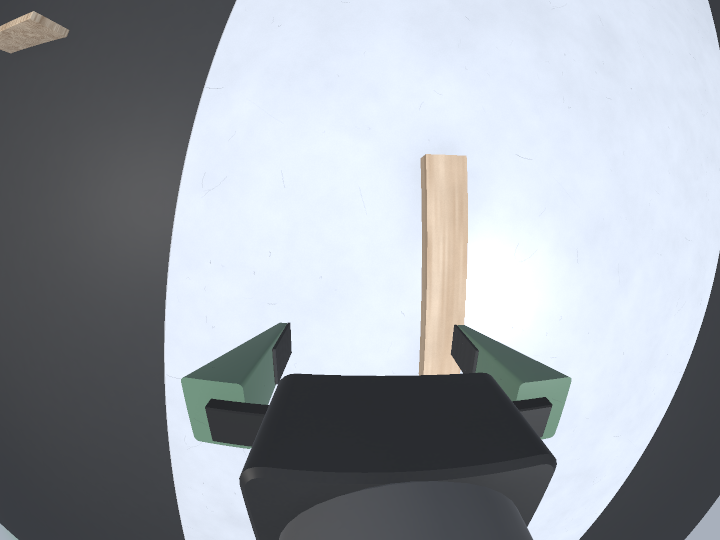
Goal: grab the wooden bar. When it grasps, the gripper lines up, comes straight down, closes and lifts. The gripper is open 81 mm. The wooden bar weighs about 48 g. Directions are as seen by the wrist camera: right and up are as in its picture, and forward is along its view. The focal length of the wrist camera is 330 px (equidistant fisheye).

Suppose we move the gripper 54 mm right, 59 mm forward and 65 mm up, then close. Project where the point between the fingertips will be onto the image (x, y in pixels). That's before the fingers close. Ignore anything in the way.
(448, 225)

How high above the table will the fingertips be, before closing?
7 mm

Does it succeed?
Yes

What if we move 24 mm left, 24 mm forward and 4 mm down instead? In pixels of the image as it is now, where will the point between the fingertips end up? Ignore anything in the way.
(328, 337)

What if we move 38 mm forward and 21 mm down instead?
(370, 360)

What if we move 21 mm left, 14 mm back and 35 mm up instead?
(327, 269)

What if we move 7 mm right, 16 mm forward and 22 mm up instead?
(384, 292)
